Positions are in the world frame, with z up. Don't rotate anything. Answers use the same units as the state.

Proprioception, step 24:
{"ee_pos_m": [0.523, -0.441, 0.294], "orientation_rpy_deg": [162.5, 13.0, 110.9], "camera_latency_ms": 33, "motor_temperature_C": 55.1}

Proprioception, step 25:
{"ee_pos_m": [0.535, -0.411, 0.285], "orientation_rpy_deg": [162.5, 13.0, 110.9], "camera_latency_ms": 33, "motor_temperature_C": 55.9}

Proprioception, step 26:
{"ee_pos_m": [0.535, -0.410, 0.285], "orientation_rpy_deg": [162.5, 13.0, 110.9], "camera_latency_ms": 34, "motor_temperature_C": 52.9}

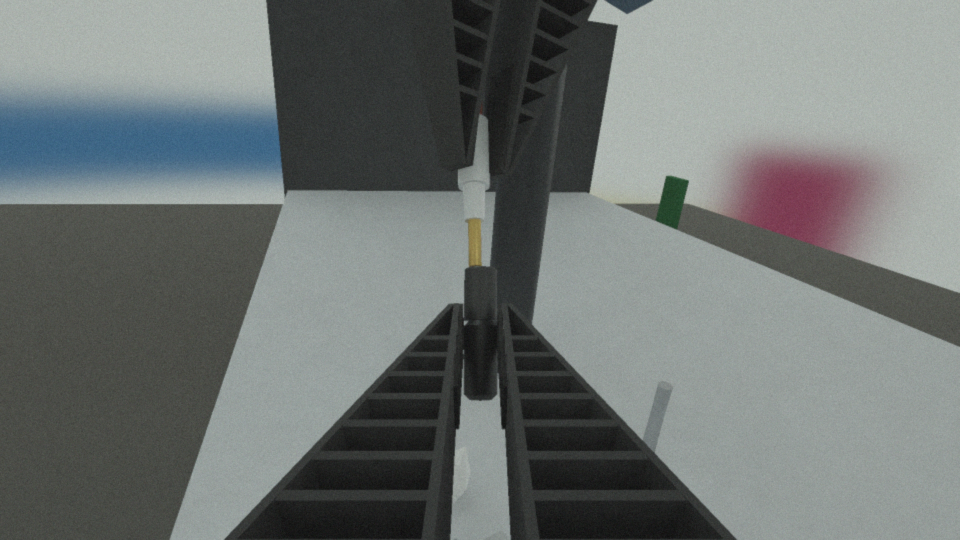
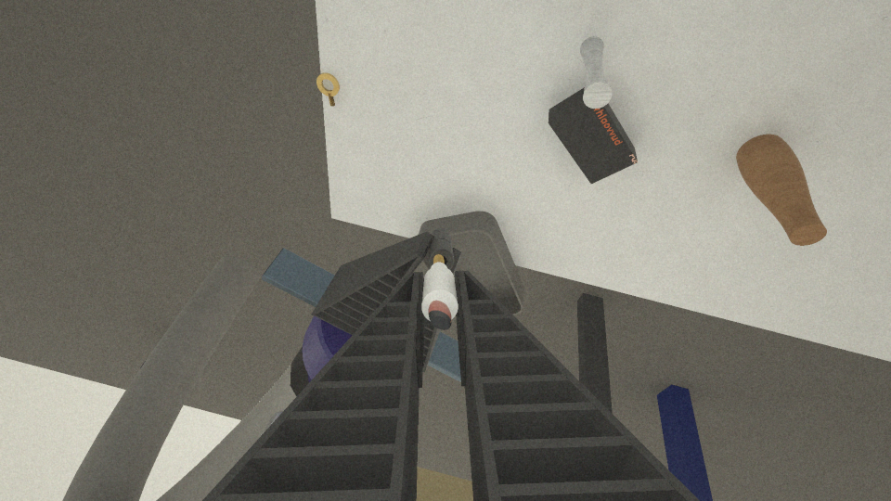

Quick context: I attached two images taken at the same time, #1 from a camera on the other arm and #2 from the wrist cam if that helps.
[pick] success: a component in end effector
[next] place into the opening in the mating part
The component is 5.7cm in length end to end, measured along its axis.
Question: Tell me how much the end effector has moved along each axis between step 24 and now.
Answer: [0.012, 0.031, -0.009]
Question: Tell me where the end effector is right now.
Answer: [0.535, -0.410, 0.285]
